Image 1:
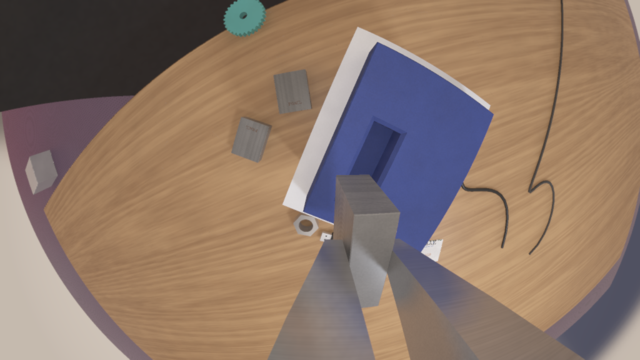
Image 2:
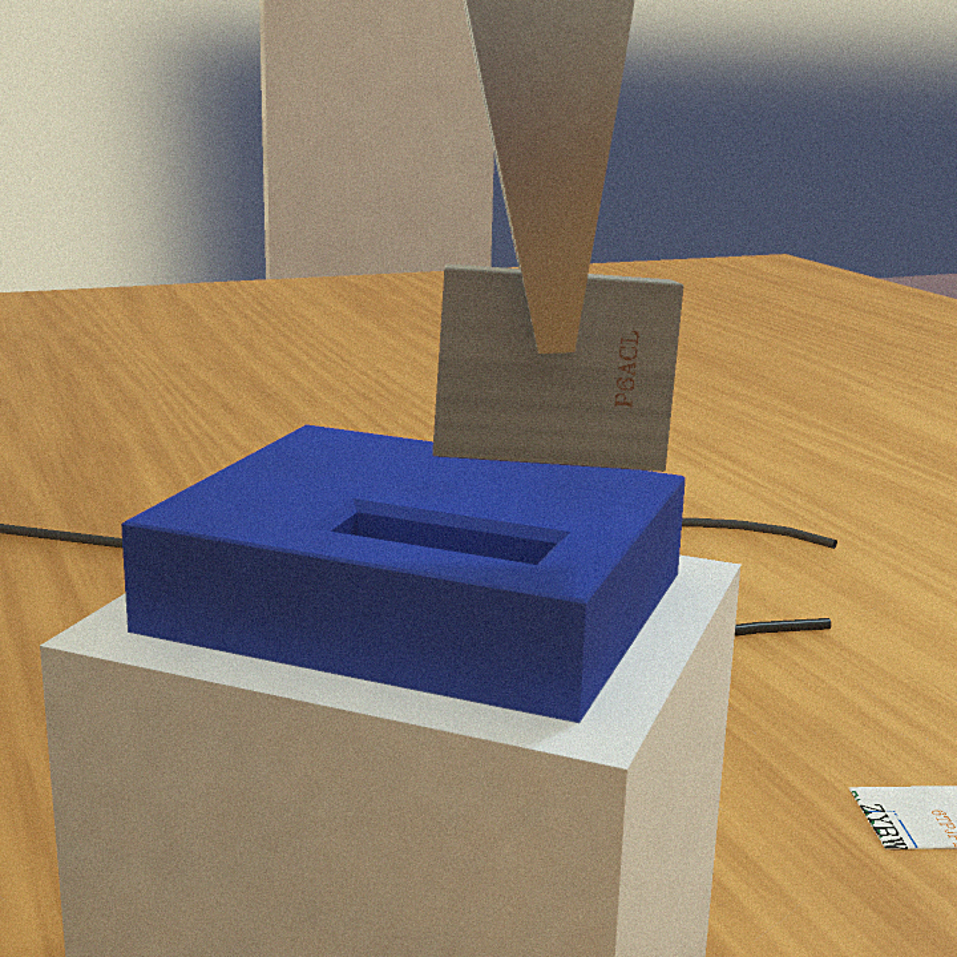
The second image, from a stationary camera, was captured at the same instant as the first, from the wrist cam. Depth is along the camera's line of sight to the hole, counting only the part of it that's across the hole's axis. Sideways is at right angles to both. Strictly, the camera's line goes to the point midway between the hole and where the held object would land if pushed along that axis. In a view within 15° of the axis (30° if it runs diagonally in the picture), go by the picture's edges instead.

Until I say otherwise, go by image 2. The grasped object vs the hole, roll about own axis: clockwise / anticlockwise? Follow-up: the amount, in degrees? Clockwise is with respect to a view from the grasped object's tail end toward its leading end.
Anticlockwise, 21.7 degrees

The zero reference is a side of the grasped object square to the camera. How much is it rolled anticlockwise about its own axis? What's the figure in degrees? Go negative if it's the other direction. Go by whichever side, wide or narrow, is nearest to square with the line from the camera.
4.7

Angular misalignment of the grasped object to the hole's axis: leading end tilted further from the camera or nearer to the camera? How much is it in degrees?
Nearer, 7.0 degrees

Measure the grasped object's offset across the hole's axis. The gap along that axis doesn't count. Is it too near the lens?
Yes

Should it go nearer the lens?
No

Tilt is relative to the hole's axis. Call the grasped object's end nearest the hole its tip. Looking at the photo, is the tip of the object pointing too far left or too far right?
It's pointing too far left.

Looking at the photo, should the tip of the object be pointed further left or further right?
It should be pointed further right.
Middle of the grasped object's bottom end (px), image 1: (349, 219)
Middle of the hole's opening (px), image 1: (370, 167)
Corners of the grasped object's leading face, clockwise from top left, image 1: (336, 174), (369, 174), (359, 254), (331, 256)
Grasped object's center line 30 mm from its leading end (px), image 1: (367, 264)
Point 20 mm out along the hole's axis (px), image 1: (378, 179)
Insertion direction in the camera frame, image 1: [0.03, -0.30, 0.95]
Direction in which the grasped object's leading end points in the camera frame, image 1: [-0.09, -0.35, 0.93]
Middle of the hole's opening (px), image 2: (440, 529)
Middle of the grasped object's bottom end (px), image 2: (546, 457)
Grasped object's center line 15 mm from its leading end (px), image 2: (553, 374)
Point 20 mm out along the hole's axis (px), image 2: (442, 428)
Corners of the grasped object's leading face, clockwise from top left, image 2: (433, 443), (654, 457), (665, 472), (432, 456)
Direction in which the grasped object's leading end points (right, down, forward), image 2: [-0.07, 0.98, 0.20]
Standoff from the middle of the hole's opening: 18 mm
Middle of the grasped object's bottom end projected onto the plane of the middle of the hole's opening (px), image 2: (542, 552)
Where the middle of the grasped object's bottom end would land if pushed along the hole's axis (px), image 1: (346, 202)

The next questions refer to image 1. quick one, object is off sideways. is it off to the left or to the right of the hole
to the left
